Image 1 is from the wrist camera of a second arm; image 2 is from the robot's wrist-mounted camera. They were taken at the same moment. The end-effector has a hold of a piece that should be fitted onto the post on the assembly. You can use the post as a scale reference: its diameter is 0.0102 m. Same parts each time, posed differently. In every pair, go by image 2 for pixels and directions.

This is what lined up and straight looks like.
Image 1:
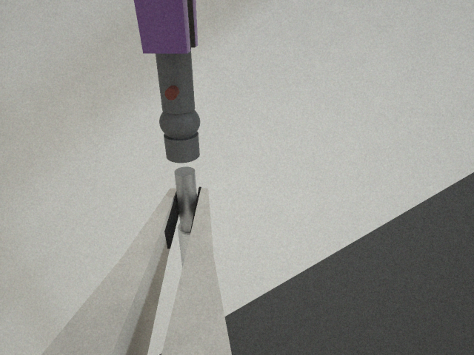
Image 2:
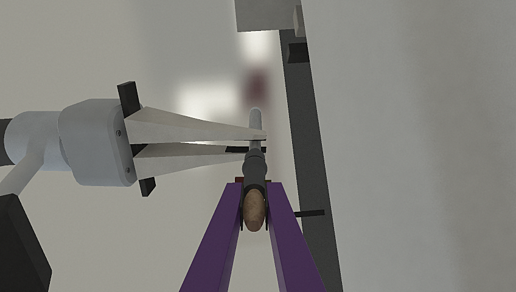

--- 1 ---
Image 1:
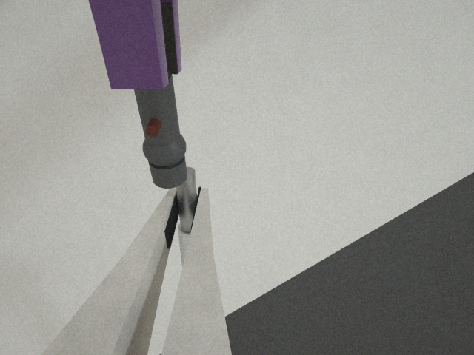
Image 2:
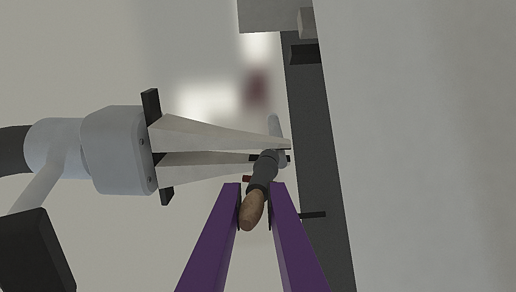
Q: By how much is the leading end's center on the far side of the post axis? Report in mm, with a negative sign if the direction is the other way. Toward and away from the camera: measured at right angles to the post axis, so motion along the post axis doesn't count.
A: -6.5

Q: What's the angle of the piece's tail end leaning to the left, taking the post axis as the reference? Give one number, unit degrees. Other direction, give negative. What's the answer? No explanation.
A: 11.3

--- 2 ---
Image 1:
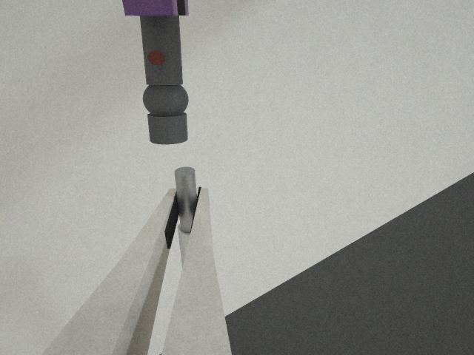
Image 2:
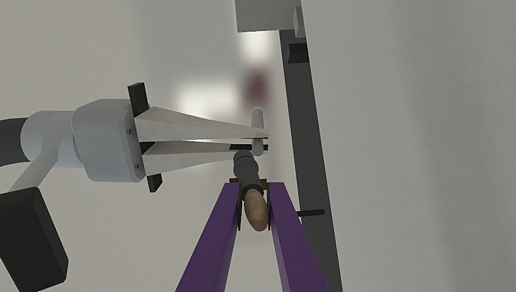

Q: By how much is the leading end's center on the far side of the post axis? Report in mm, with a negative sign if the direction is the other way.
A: -2.5

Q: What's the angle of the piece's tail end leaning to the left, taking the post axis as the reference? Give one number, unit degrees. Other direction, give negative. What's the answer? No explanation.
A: -9.1
